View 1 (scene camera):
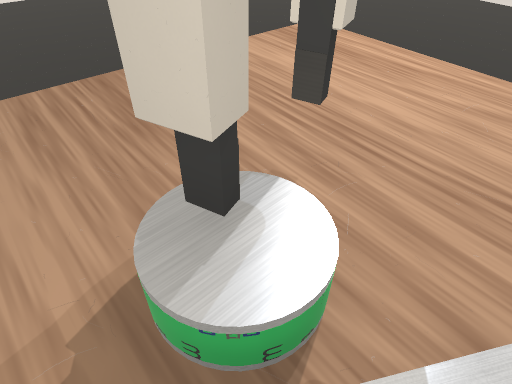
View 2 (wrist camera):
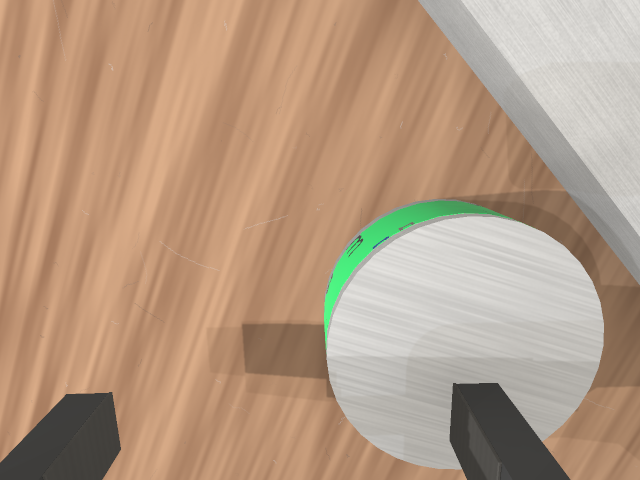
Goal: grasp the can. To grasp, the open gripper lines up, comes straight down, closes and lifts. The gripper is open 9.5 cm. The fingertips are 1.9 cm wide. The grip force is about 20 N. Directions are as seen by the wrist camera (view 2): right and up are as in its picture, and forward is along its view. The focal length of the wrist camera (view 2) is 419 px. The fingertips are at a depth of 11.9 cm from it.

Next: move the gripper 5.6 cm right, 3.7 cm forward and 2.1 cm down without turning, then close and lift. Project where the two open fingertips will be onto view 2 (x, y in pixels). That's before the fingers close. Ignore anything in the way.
[316, 434] and [569, 428]

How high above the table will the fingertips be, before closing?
1.7 cm

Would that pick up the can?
No.
